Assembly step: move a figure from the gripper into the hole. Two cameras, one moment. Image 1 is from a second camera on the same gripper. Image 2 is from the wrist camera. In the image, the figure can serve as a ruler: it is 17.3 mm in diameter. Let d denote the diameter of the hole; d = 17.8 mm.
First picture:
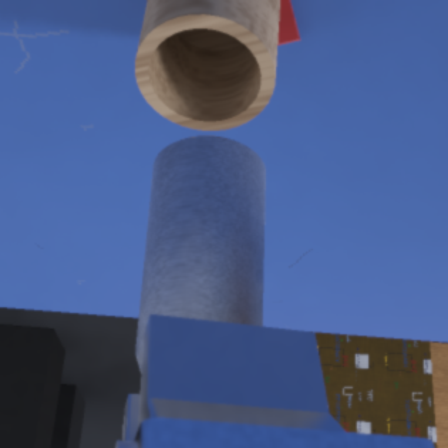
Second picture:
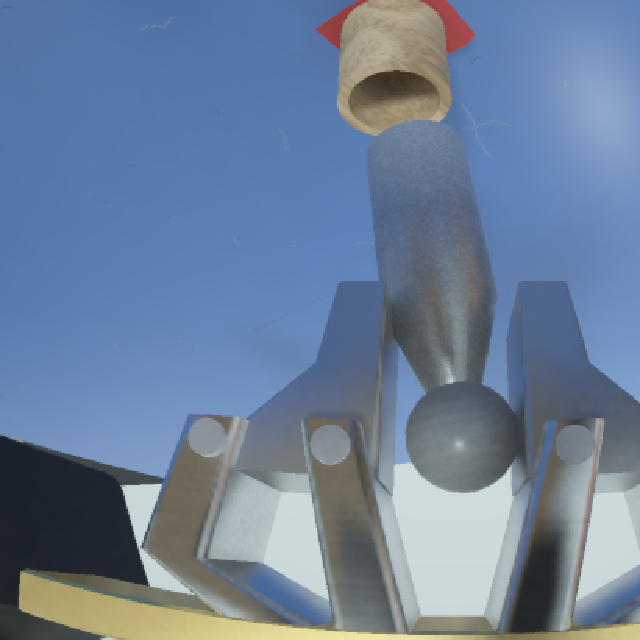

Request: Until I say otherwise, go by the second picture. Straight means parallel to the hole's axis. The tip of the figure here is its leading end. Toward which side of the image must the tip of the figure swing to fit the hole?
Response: Right
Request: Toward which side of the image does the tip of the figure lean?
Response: Left
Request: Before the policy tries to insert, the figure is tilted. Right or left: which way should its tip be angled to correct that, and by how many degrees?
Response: Right, 5 degrees
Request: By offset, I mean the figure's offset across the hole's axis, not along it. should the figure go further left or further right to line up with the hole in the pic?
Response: further left
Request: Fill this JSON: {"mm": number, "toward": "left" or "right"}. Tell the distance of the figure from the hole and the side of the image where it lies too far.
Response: {"mm": 4, "toward": "right"}
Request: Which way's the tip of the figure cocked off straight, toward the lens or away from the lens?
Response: Away
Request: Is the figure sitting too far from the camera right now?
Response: No
